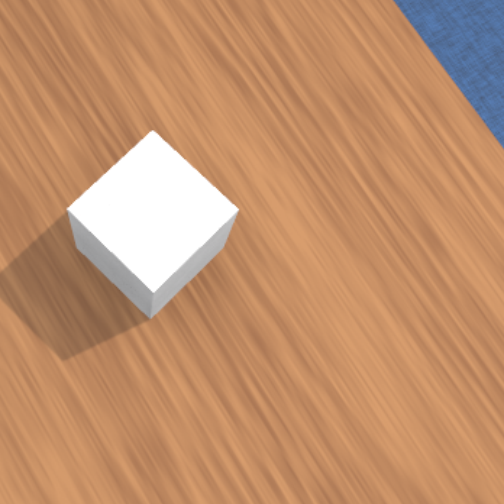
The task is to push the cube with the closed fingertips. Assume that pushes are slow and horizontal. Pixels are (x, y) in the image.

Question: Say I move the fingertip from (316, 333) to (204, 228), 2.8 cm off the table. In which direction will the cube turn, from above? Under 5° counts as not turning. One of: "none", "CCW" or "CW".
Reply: CCW
